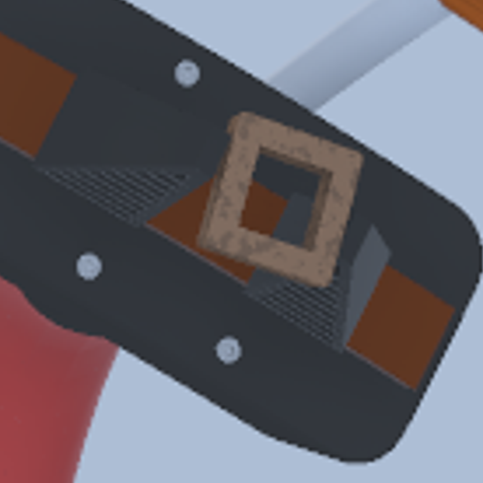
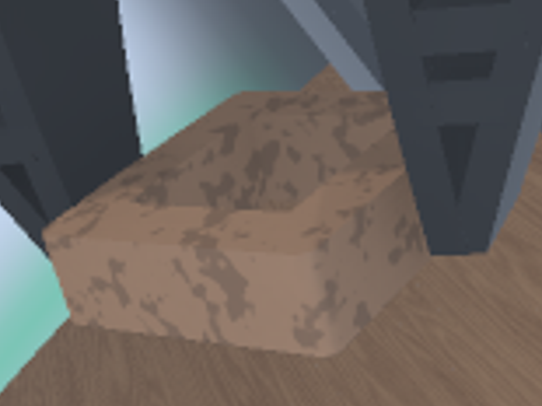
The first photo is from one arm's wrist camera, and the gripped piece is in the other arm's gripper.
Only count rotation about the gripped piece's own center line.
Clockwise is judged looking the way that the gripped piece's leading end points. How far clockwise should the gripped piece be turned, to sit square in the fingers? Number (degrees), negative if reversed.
-11.6
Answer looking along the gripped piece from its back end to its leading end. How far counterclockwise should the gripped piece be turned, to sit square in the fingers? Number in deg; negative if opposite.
11.6
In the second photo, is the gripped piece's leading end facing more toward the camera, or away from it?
Away
